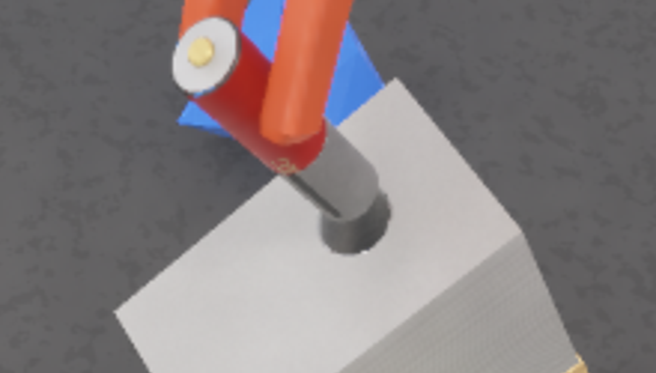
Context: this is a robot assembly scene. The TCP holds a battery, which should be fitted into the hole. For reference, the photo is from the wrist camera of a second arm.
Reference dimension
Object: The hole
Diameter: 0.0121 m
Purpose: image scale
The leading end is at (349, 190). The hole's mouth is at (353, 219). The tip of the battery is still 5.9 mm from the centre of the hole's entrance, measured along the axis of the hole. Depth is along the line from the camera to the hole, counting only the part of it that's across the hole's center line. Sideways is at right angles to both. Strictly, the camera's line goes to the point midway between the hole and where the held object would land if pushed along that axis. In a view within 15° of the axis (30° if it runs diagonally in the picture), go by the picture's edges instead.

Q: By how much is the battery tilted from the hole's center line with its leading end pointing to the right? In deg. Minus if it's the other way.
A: 7
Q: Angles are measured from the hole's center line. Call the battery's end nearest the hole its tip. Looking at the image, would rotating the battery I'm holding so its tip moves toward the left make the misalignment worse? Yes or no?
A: No
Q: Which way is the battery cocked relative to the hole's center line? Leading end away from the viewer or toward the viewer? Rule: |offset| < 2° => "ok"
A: ok
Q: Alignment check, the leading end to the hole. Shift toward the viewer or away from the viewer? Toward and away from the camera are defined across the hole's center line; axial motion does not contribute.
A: Toward
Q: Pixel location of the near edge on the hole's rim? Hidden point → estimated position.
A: (371, 245)
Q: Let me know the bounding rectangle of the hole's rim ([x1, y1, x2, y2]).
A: [319, 184, 389, 253]
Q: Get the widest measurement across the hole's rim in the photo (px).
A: 77
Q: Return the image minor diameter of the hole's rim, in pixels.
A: 62
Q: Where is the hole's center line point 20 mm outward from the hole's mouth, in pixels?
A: (310, 157)
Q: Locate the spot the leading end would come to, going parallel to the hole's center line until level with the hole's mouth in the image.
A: (360, 207)
